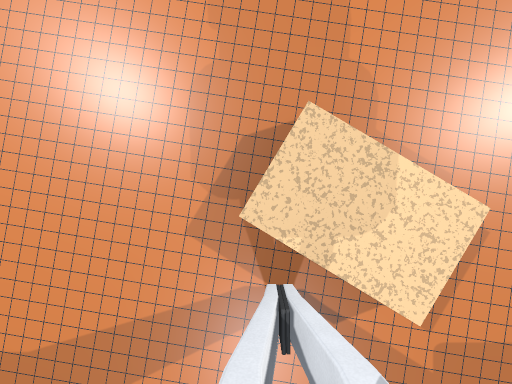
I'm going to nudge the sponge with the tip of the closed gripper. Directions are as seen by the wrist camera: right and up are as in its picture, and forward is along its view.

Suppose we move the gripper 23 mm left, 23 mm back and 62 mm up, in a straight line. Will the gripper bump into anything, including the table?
Yes

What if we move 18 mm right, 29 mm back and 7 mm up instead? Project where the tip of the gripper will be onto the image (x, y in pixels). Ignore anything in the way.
[330, 313]

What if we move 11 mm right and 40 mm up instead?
[299, 226]
